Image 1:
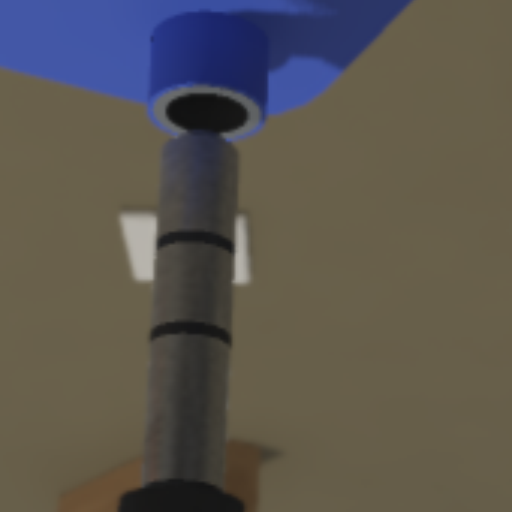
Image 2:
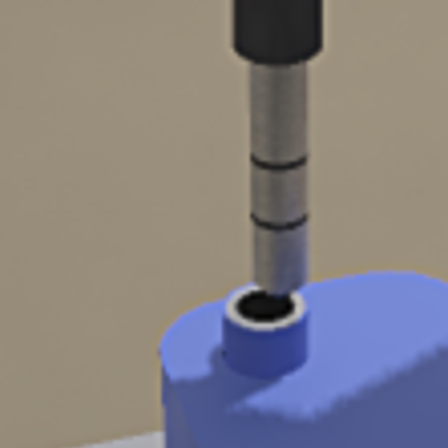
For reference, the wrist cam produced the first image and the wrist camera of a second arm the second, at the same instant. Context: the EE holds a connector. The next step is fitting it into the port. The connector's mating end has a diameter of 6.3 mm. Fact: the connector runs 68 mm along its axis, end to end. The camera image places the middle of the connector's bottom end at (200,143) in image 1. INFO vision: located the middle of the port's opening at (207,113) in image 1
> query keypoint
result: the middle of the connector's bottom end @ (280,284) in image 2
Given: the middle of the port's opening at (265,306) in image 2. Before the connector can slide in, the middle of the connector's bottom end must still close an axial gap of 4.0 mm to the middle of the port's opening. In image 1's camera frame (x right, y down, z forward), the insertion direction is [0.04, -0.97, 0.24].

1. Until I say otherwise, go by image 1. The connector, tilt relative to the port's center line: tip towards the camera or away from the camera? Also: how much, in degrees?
0 degrees
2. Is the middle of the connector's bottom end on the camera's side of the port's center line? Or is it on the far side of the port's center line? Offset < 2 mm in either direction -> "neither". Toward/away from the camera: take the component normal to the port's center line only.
camera's side
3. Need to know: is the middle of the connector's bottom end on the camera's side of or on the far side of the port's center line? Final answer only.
camera's side
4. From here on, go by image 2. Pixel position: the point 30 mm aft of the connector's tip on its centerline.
(277,45)
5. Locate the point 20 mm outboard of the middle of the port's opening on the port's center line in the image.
(263,152)
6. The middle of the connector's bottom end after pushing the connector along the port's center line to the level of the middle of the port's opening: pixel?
(281,314)
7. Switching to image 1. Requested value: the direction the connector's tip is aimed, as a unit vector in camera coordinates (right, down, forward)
[0.03, -0.97, 0.24]
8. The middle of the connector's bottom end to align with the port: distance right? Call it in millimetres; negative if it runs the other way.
0.4
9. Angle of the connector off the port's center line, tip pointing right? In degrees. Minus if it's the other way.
0
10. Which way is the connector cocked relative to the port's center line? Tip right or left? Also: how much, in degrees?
0 degrees
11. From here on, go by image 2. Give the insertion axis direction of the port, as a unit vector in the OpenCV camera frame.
[-0.01, 0.91, 0.42]
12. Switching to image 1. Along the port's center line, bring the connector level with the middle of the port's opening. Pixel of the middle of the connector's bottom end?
(203,98)
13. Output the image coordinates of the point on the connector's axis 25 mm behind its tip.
(185,440)
